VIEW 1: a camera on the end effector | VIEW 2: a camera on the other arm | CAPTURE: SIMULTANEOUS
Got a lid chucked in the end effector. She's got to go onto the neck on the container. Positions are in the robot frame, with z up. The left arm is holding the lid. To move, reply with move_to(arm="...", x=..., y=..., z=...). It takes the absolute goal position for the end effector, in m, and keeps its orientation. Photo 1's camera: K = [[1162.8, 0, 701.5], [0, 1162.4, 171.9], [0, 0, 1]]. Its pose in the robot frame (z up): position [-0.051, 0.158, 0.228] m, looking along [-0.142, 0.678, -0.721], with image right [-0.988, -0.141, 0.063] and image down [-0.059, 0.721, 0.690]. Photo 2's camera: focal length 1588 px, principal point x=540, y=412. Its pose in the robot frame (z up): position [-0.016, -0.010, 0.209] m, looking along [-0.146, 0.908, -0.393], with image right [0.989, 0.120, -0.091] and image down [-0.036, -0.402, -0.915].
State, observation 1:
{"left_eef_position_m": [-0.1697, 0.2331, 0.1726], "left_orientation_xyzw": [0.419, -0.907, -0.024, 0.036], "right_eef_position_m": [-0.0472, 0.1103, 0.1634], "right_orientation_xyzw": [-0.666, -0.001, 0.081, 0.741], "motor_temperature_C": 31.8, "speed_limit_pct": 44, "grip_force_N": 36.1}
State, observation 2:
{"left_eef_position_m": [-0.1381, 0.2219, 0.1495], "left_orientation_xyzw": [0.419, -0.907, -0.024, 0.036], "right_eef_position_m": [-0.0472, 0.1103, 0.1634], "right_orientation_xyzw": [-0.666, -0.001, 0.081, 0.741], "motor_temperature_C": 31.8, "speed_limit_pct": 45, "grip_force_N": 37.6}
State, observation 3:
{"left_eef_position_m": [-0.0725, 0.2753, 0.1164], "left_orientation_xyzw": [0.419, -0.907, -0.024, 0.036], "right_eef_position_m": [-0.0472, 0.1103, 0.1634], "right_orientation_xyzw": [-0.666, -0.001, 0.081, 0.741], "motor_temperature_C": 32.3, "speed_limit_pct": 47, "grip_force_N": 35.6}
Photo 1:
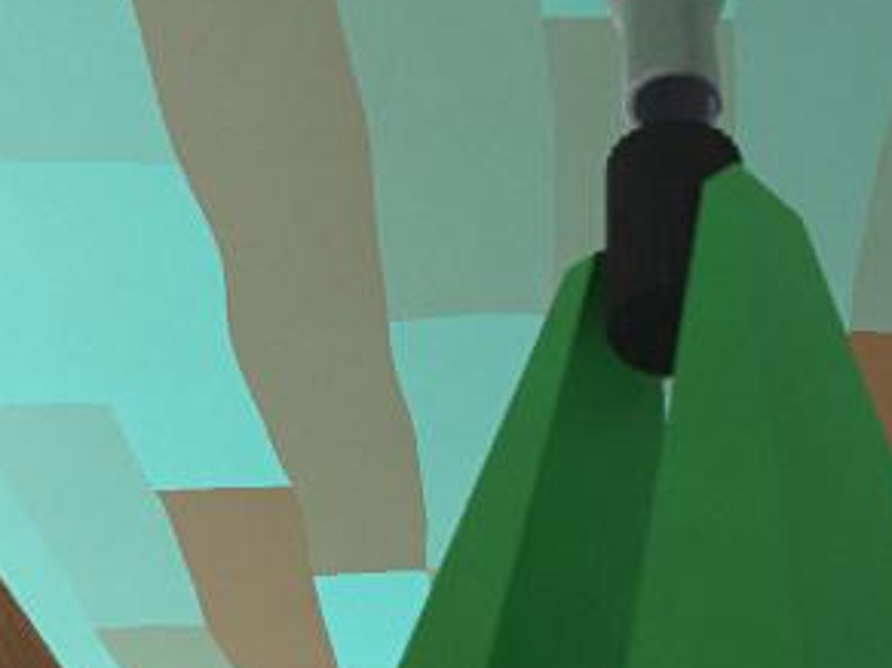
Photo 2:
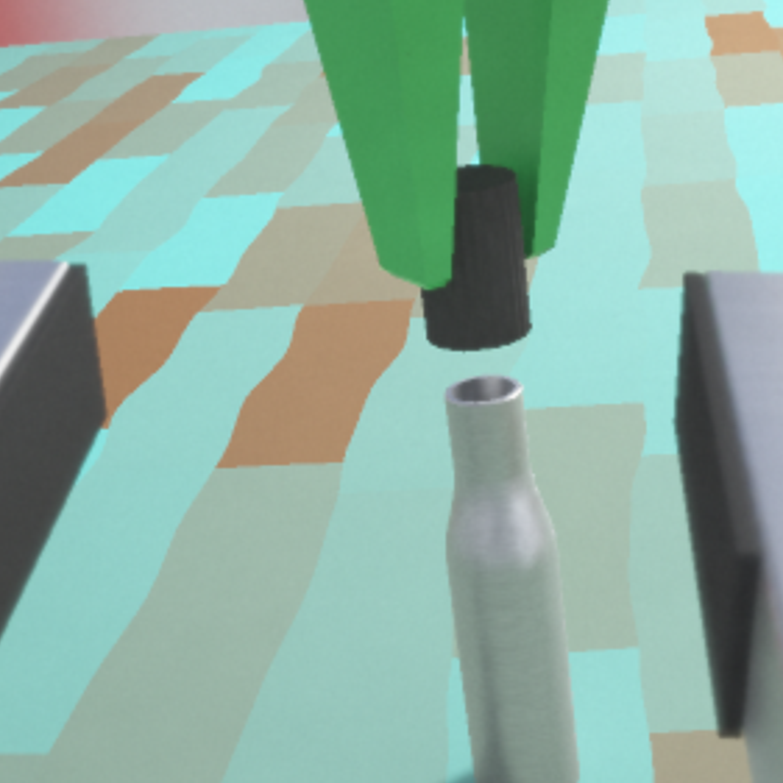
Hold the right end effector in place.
move_to(arm="right", x=-0.0472, y=0.1103, z=0.1634)
